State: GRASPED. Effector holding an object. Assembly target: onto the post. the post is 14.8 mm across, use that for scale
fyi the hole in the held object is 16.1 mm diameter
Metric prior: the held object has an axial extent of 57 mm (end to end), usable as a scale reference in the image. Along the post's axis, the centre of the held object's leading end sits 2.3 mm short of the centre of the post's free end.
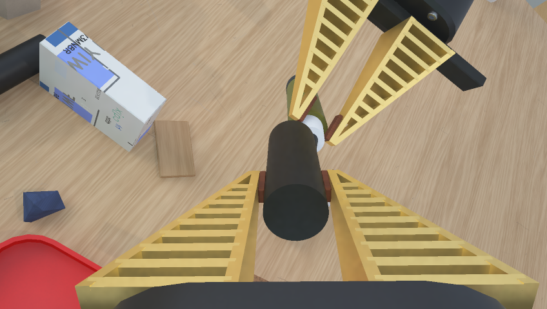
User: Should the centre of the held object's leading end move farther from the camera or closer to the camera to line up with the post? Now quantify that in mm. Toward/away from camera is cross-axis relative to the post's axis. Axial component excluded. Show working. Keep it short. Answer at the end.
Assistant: Leading end at [291, 141], post at [311, 149]
Gap along the axis ≈ 2.3 mm
Pushed straight on, it lands at [291, 139]
Its miss has a component of 11.7 px closer to the camera
Scale that way ≈ 2.17 px/mm
Offset = 11.7 / 2.17 = 5.4 mm
Answer: farther, 5.4 mm

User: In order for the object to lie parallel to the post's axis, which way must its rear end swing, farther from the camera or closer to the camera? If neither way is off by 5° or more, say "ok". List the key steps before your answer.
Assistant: Leading end at [291, 141]
50 mm back along its center line: [295, 200]
If it were straight, that would be at [295, 200]
The difference has a component of 0.0 px closer to the camera
At about 2.86 px/mm, that's 0.0 / 2.86 = 0.0 mm
Its rear end leans asin(0.0 / 50) = 0° that way
Answer: ok

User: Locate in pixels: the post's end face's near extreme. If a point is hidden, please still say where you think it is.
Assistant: [310, 144]

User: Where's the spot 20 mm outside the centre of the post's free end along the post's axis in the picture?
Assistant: [314, 168]

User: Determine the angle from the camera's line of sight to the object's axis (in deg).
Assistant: 21°

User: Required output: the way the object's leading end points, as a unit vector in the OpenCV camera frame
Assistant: [0.02, -0.39, 0.92]

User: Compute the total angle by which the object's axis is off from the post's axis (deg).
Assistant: 0°
